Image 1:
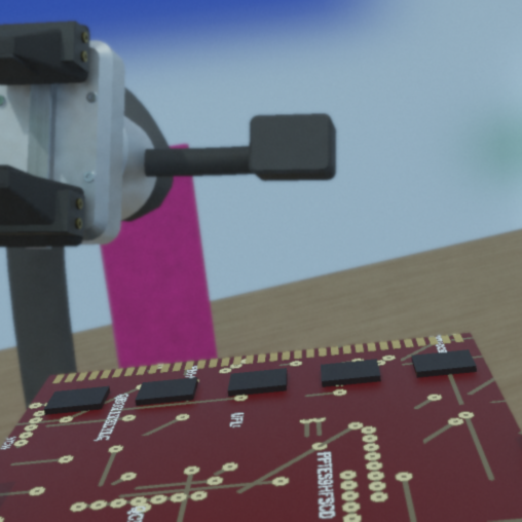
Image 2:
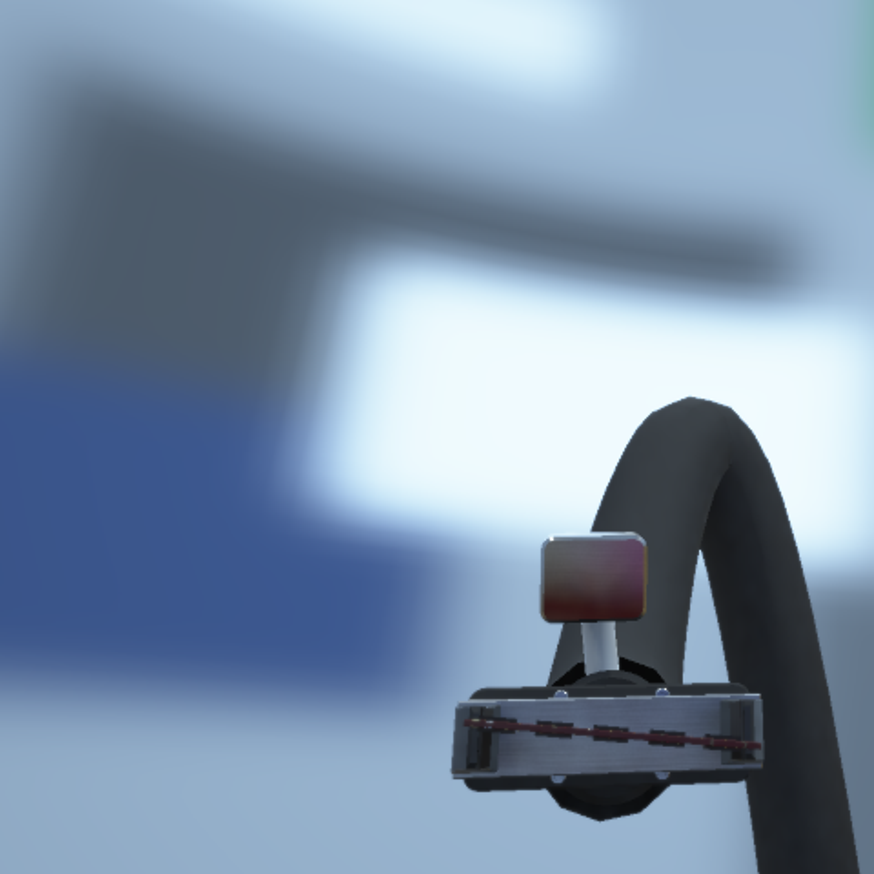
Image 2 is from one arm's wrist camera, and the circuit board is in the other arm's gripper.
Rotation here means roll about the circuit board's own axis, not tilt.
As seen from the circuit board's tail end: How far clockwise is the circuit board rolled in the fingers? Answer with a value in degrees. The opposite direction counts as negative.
-6
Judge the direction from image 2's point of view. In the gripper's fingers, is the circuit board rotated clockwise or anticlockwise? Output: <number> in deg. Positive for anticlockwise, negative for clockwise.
-6
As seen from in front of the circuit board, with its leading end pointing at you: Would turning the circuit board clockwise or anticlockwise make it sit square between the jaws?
anticlockwise
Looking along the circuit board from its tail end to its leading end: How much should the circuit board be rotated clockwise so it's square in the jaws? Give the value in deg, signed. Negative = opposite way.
6
